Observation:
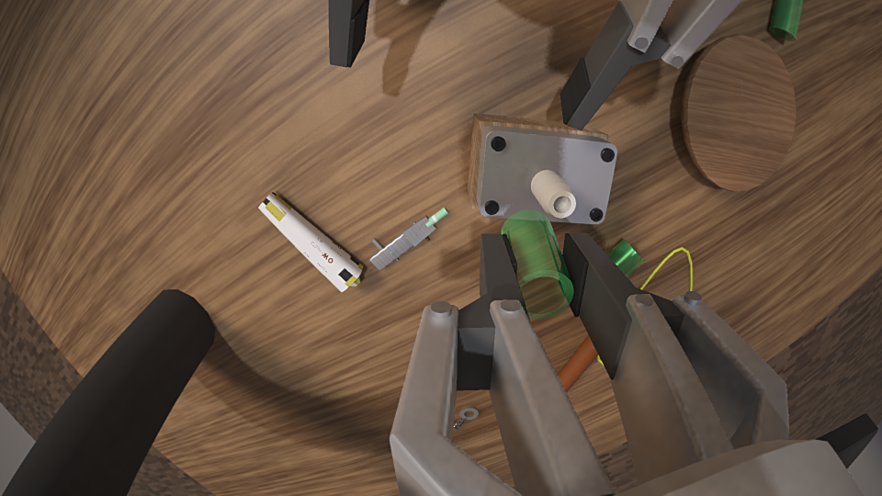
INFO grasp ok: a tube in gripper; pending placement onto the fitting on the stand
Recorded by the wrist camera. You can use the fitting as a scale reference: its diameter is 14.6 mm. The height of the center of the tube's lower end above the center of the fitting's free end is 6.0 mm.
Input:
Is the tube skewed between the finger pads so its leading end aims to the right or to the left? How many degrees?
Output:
3.0° right
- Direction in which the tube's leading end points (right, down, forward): [0.05, -0.55, 0.83]
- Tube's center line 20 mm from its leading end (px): (534, 262)
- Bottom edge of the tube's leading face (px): (523, 253)

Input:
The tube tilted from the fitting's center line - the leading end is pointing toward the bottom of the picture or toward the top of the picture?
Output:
Up
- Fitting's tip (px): (562, 204)
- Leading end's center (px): (526, 232)

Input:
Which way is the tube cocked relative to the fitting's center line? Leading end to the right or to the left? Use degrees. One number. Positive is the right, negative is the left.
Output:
2.9

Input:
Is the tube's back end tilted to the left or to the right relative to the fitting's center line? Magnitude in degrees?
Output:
2.9° left
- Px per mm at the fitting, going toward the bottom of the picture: 2.4

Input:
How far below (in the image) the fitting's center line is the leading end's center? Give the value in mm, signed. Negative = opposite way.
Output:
9

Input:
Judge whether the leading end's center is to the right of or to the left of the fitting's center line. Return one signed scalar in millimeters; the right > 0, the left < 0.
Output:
-15

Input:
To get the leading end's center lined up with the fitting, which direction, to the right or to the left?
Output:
Right
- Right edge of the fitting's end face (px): (575, 205)
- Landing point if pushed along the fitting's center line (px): (523, 226)
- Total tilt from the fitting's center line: 8.1°
